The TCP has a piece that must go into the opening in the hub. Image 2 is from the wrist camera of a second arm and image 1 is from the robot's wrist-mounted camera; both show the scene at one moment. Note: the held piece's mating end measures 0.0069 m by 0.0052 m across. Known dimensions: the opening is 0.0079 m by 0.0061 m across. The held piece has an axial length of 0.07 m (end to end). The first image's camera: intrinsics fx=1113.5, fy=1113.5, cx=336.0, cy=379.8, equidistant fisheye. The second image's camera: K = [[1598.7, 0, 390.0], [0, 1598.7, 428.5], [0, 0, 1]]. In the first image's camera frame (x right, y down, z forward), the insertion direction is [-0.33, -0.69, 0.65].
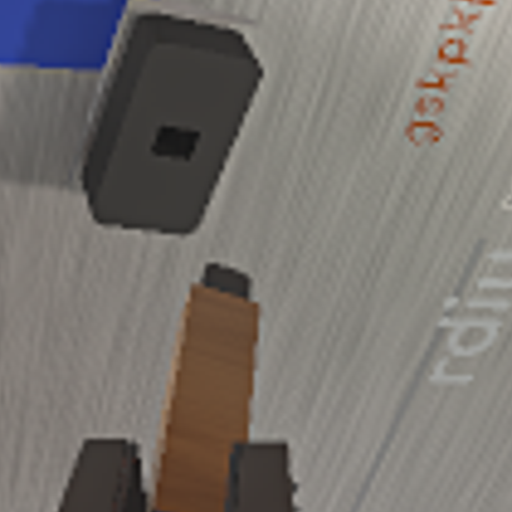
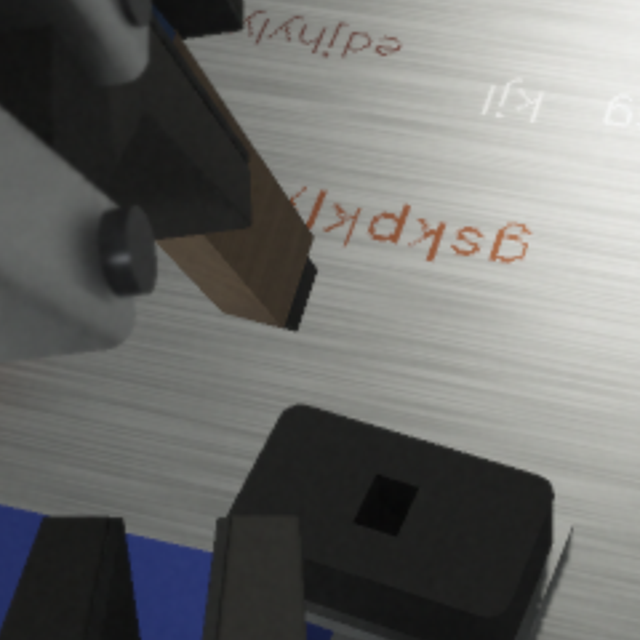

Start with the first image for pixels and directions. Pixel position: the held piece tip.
(225, 274)
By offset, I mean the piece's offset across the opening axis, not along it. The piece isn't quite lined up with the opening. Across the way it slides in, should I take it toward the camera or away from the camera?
away
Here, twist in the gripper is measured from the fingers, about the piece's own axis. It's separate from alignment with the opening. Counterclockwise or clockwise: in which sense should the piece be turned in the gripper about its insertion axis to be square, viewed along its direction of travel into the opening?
Counterclockwise
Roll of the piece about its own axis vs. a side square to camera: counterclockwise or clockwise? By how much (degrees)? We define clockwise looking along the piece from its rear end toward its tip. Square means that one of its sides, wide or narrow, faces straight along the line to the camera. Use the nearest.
Can't tell exactly from this view: probably between 16° clockwise and 21° counterclockwise. I'd look again from closer, or from another side.
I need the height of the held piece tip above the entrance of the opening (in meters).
0.0450
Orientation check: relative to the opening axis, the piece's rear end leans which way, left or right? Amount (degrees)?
17° left
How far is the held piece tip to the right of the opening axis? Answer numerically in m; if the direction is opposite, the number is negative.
-0.0008
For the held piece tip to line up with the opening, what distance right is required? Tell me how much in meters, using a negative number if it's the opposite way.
0.0008
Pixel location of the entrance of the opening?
(175, 142)
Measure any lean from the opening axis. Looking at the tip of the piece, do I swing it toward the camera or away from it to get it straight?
Toward
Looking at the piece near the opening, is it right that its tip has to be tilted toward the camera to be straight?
Yes
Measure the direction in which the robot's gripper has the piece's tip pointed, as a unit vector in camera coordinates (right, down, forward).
[0.00, -0.63, 0.78]
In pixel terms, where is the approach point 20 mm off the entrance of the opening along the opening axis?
(202, 207)
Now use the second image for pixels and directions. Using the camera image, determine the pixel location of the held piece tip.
(292, 304)
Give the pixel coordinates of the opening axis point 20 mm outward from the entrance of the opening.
(373, 417)
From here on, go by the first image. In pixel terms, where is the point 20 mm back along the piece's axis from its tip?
(212, 359)
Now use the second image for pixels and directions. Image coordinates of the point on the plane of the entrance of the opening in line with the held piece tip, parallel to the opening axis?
(335, 524)
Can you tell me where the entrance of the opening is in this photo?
(386, 505)
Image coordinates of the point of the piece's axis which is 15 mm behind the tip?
(252, 254)
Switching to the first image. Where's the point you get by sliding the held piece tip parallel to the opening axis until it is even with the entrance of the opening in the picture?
(159, 115)
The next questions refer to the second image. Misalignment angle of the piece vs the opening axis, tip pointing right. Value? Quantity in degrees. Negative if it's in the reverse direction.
10
